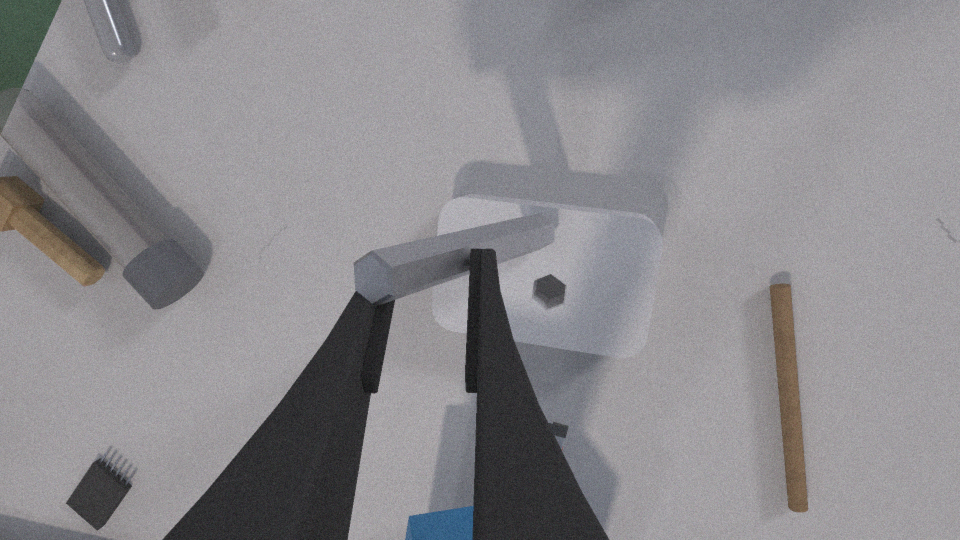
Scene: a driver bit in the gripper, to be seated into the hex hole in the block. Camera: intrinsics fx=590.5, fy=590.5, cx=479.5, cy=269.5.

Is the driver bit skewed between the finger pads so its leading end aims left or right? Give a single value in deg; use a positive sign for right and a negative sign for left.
30

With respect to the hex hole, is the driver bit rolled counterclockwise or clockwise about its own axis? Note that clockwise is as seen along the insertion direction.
counterclockwise

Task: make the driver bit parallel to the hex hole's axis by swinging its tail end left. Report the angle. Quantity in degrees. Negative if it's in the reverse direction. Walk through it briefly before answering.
Leading end at x=540, y=231
50 mm back along its center line: x=430, y=262
If it were straight, that would be at x=513, y=267
The difference has a component of 85.9 px left
At about 5.17 px/mm, that's 85.9 / 5.17 = 16.6 mm
Its tail end leans asin(16.6 / 50) = 19° that way, so its leading end points right
=> -19

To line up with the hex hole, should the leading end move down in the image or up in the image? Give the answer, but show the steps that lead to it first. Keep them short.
Leading end at x=540, y=231, hex hole at x=548, y=292
Gap along the axis ≈ 3.2 mm
Pushed straight in, it lands at x=541, y=229
Its miss has a component of 62.2 px up in the image
Scale that way ≈ 3.6 px/mm
Offset = 62.2 / 3.6 = 17.3 mm
=> down
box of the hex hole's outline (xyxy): [531, 275, 565, 308]
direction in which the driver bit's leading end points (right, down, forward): [0.51, -0.18, 0.84]
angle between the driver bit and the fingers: 39°
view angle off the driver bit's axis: 26°
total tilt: 19°
